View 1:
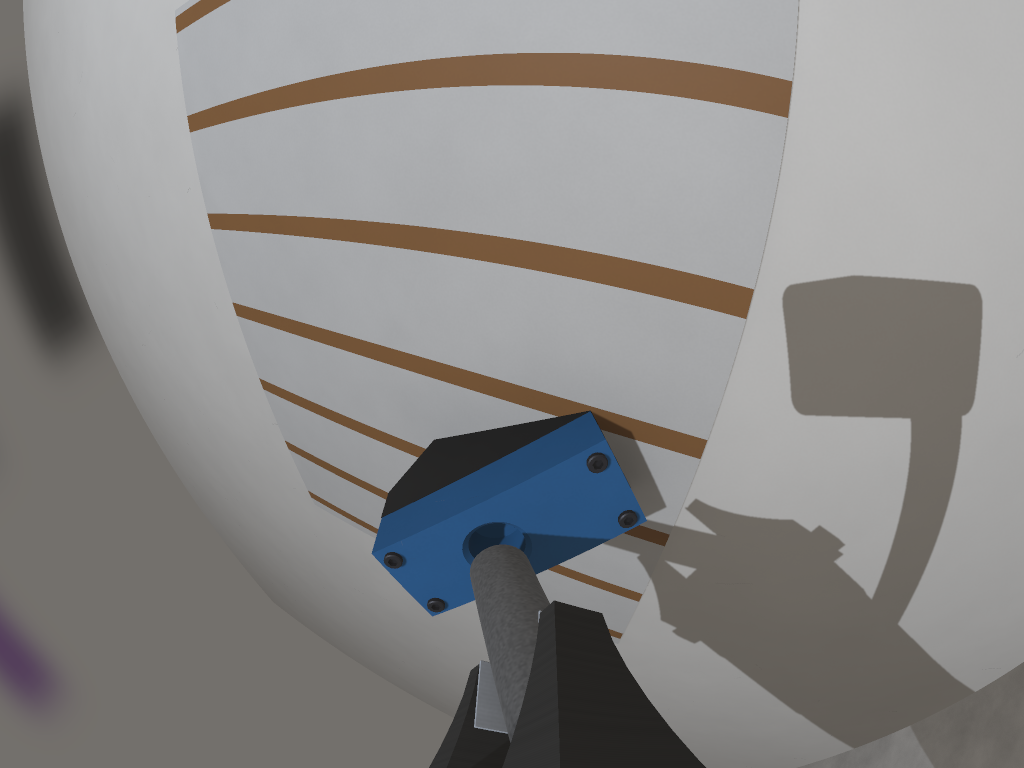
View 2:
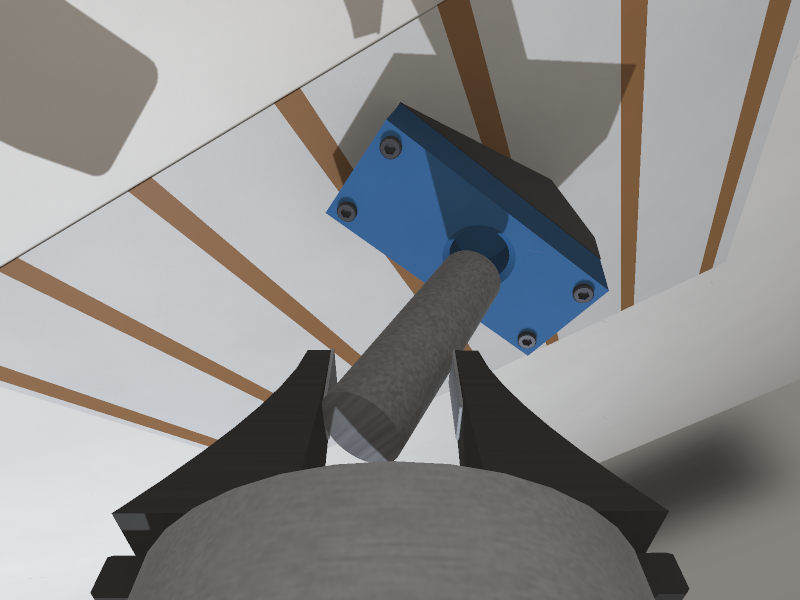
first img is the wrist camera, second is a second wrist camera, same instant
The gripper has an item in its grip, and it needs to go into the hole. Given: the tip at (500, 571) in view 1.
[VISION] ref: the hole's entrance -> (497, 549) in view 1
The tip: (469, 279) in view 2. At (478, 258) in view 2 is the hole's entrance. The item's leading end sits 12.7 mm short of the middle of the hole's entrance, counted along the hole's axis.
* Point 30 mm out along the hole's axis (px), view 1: (501, 616)
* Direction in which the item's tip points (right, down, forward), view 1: [-0.19, -0.12, 0.97]
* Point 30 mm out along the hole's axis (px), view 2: (471, 311)
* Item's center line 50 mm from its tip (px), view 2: (394, 380)
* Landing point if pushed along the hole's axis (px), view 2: (473, 258)
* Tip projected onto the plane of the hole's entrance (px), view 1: (498, 545)
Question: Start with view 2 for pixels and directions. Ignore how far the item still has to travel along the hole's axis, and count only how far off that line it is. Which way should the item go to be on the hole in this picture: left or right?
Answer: right
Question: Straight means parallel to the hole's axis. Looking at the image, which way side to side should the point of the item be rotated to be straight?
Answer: Left
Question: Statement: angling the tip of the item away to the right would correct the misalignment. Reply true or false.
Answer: false
